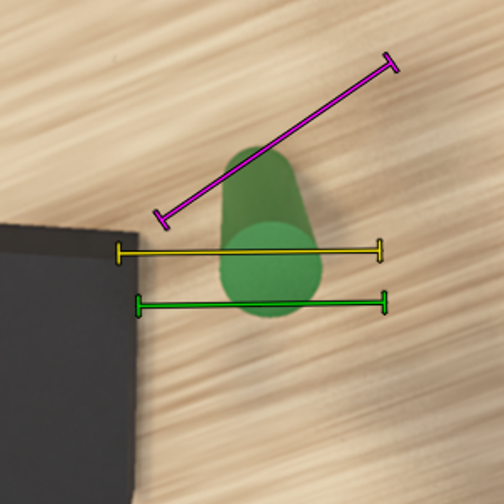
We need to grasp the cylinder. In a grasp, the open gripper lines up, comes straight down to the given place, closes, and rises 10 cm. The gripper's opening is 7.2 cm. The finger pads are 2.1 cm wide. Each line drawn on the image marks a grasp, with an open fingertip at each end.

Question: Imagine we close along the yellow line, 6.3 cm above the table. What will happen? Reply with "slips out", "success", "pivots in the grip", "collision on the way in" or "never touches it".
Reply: success
